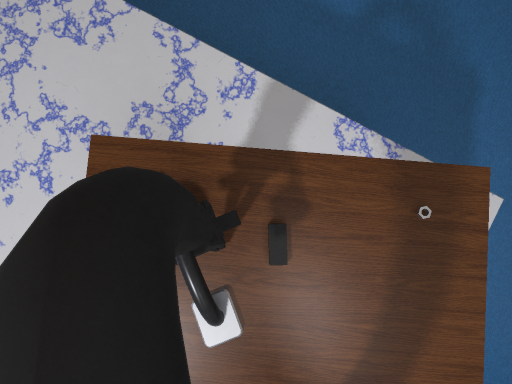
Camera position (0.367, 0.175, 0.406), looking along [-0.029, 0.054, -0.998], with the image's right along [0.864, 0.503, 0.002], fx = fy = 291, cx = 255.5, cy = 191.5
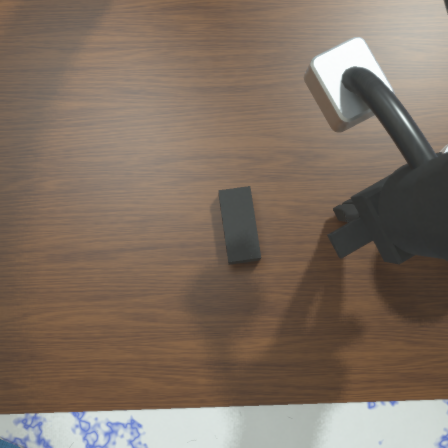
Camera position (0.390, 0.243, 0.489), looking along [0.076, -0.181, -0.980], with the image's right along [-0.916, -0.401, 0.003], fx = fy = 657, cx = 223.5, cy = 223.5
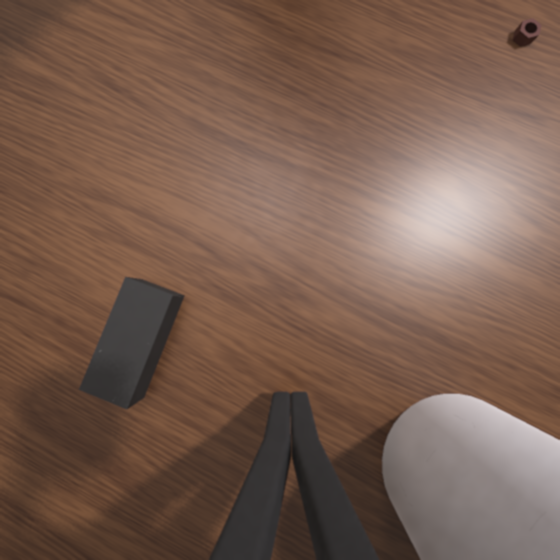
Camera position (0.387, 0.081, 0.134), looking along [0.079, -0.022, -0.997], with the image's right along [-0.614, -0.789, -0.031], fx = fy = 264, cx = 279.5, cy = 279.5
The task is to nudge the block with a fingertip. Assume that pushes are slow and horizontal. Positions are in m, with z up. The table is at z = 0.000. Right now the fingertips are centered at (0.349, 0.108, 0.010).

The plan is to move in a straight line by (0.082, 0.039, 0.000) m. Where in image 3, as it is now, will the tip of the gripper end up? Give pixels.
(119, 312)

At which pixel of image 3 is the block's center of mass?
(135, 339)

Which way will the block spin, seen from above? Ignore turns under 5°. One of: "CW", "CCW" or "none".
CCW

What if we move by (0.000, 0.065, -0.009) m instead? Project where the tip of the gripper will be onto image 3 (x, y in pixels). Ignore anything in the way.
(183, 480)

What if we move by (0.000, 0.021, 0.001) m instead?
(252, 432)

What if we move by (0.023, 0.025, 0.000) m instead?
(216, 395)

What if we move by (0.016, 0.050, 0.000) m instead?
(182, 442)

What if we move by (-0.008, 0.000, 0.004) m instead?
(301, 421)

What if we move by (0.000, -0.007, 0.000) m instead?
(301, 393)

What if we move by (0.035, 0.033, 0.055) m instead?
(105, 454)
